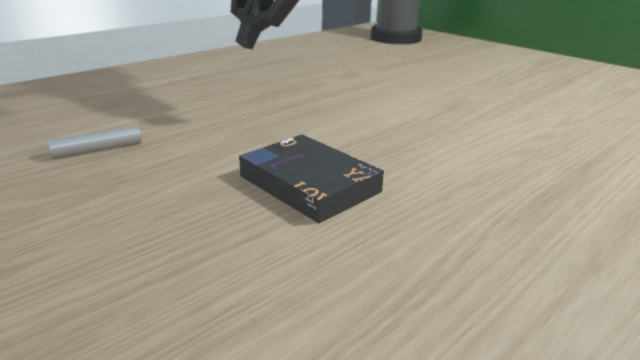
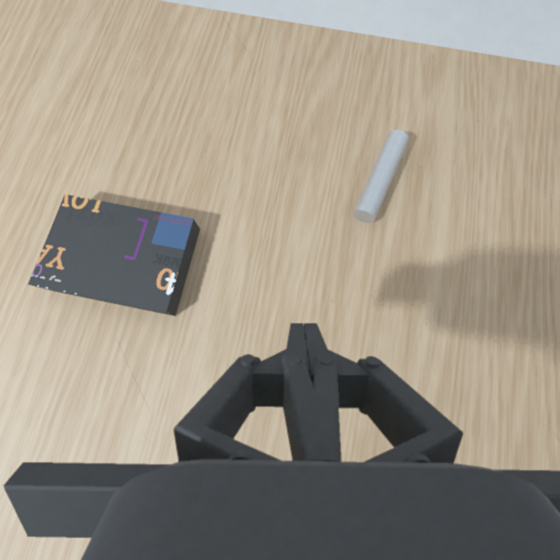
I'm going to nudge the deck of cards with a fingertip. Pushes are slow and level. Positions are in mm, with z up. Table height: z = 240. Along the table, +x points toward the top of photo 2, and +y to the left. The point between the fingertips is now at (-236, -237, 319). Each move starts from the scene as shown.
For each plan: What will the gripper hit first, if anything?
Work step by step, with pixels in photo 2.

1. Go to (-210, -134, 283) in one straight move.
Path of the gripper's tip: (303, 337) to (113, 293)
Height above the table: 79 mm to 43 mm
Nothing is in the way.
Answer: Nothing

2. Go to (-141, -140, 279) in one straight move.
Path of the gripper's tip: (303, 337) to (139, 186)
Height above the table: 79 mm to 39 mm
Nothing is in the way.
Answer: Nothing

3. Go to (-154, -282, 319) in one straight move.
Path of the gripper's tip: (303, 337) to (392, 166)
Height above the table: 79 mm to 79 mm
Nothing is in the way.
Answer: Nothing
